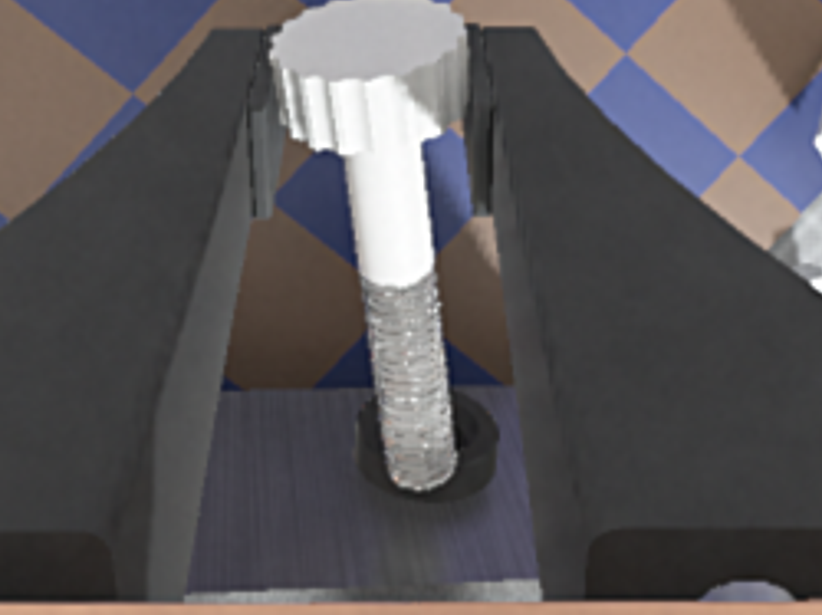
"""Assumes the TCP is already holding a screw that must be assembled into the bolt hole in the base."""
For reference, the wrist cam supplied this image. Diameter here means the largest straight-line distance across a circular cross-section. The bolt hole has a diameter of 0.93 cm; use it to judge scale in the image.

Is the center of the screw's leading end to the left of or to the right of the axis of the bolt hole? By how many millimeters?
Left, 0.4 mm
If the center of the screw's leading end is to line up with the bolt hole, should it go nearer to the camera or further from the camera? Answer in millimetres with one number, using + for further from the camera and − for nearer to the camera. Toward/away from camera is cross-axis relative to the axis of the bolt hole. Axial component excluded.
9.5
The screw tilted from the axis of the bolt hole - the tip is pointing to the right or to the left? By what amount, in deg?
Right, 9°
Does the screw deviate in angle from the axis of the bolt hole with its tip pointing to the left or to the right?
Right
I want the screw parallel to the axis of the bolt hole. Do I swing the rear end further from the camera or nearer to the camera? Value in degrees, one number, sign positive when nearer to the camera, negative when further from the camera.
-11
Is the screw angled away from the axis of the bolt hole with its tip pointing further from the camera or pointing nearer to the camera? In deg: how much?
Further, 11°
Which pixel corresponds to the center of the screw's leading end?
(421, 464)
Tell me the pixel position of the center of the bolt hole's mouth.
(427, 423)
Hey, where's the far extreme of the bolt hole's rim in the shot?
(429, 402)
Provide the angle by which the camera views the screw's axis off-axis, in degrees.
45°
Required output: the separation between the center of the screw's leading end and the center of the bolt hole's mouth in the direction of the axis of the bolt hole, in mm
1.0 mm
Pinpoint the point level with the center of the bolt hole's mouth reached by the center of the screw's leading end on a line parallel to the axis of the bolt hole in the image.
(420, 471)
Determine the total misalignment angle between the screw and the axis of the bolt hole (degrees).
14°
